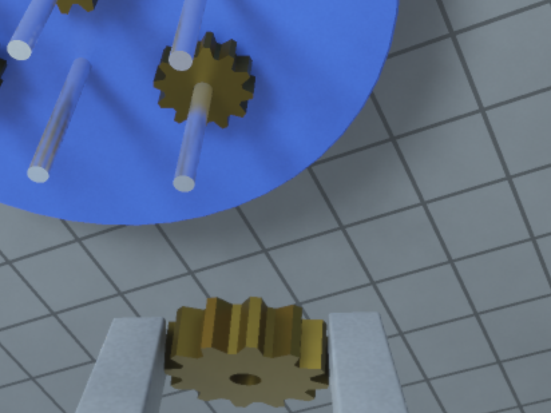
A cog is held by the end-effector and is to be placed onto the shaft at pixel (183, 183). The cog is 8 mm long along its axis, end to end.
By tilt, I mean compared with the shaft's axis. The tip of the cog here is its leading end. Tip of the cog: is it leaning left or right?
Left.

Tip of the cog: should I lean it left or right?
Right.

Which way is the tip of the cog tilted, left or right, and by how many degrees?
Left, 2 degrees

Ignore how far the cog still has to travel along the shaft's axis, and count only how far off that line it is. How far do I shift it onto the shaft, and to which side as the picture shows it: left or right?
17.3 mm to the left

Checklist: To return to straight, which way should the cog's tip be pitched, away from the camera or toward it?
The tip should be pitched 17° away from the camera.

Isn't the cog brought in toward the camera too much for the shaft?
Yes

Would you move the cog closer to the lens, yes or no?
No
